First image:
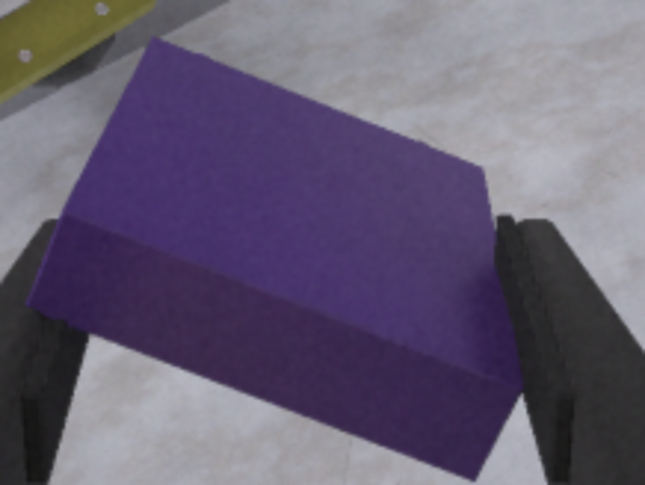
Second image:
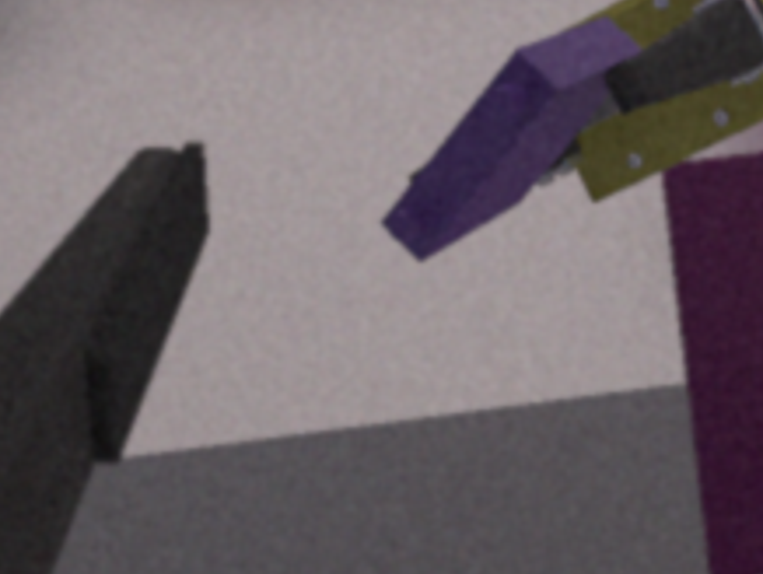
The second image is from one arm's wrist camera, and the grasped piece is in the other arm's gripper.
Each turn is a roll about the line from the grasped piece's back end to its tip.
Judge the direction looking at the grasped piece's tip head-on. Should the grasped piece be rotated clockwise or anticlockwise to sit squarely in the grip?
Clockwise
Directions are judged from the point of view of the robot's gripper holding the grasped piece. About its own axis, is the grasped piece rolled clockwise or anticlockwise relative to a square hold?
Clockwise
